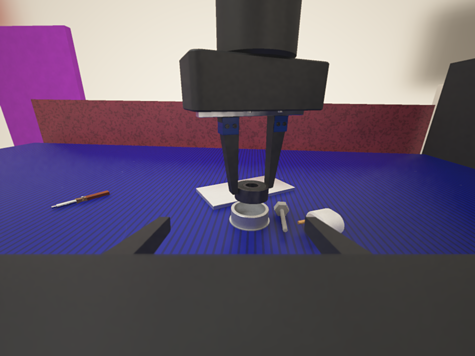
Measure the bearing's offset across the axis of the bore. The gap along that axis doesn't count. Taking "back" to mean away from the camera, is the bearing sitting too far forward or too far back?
too far forward
